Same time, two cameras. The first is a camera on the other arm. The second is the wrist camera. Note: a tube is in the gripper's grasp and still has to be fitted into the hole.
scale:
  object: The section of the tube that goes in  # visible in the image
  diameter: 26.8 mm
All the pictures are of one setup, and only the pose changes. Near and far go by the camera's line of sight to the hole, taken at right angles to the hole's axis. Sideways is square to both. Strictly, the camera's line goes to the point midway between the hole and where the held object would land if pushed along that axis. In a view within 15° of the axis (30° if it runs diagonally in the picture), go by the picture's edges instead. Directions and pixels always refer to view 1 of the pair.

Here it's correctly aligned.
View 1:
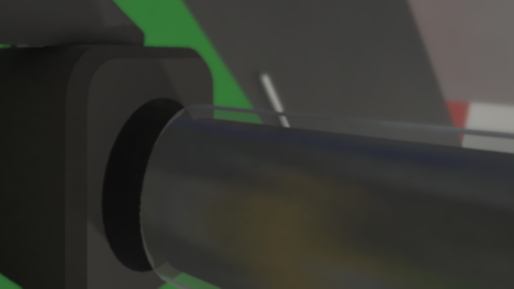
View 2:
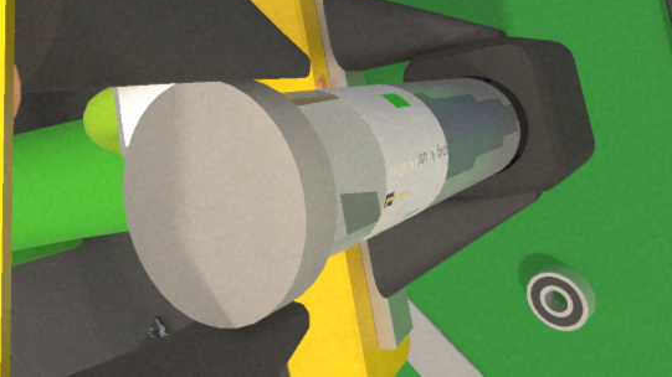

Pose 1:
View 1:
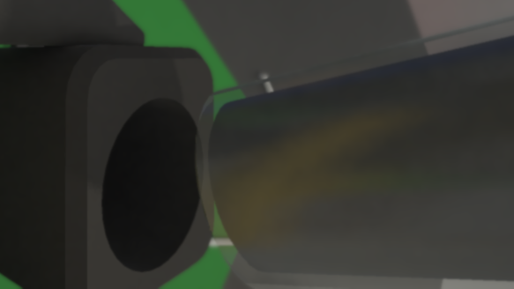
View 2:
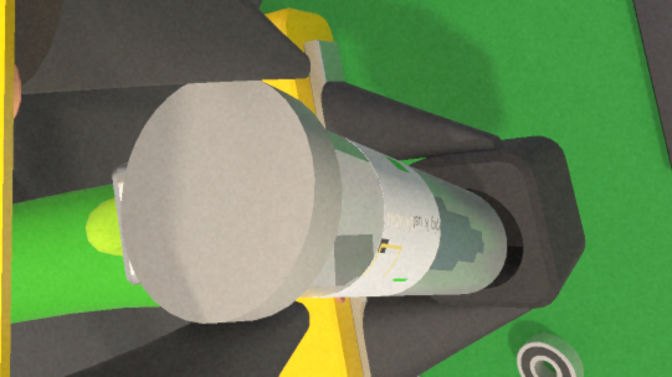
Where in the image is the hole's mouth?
(159,182)
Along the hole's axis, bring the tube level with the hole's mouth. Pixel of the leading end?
(161,164)

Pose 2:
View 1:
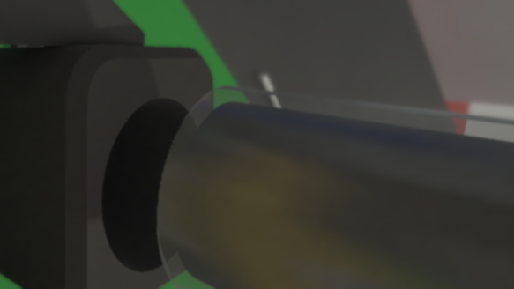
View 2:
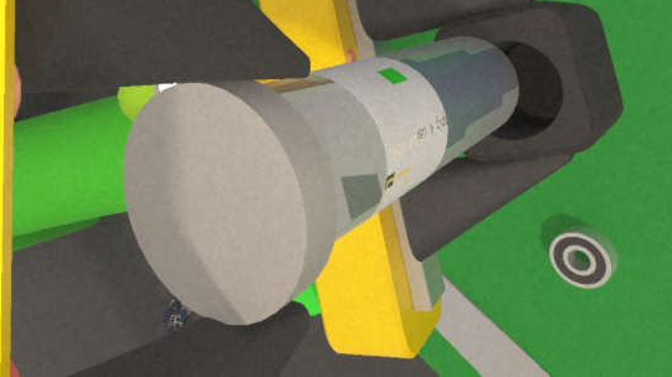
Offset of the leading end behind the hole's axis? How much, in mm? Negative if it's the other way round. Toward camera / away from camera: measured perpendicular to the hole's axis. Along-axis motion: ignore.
-7
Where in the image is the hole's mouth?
(159,182)
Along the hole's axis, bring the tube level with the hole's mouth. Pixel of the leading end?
(135,166)

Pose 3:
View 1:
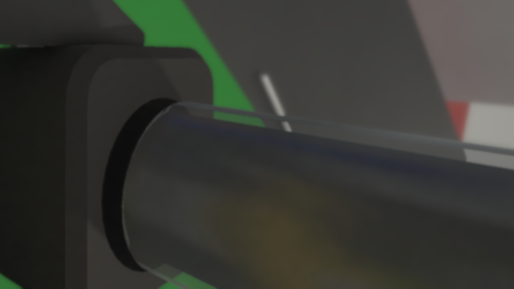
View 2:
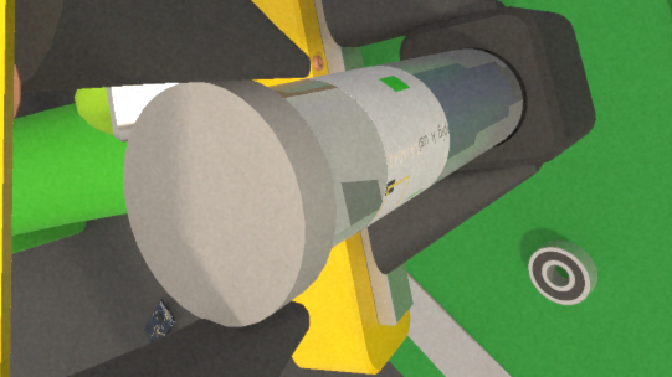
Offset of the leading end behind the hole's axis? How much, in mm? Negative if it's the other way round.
0
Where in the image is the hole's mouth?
(159,182)
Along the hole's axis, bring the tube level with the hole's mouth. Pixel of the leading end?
(160,180)
